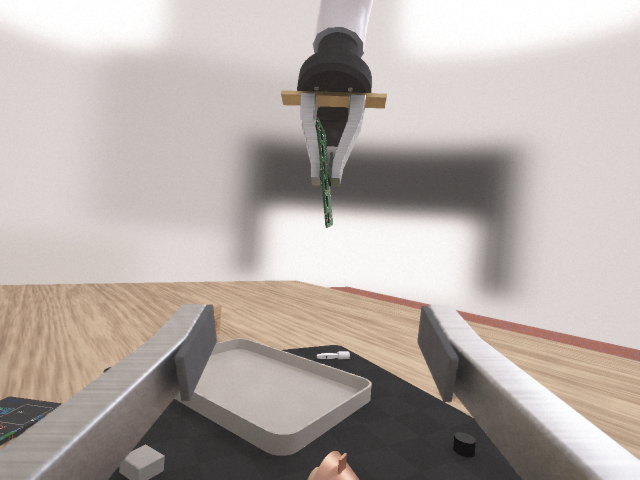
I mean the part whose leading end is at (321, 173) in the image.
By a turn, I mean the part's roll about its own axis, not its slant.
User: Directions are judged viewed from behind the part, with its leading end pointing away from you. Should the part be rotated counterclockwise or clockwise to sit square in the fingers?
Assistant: counterclockwise
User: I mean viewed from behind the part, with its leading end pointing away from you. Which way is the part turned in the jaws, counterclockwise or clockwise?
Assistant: clockwise
